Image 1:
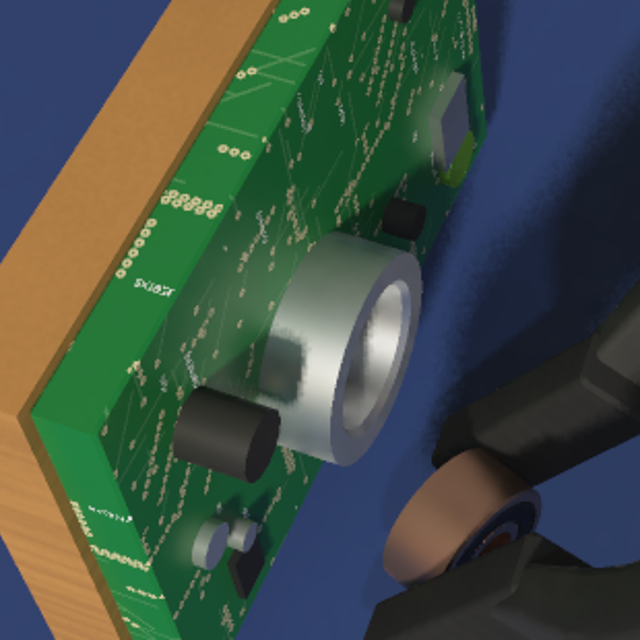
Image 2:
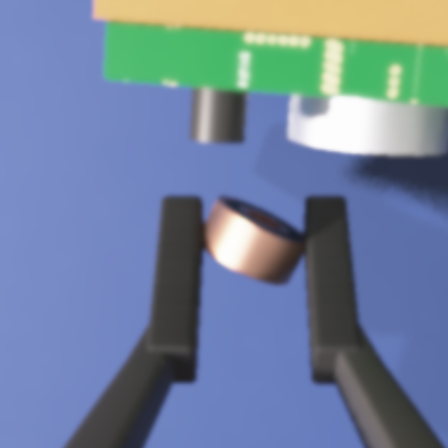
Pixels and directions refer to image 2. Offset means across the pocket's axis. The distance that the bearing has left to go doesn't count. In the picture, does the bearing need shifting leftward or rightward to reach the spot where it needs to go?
It needs shifting rightward.

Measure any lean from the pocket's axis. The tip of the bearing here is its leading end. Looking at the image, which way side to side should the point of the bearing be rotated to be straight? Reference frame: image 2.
Left
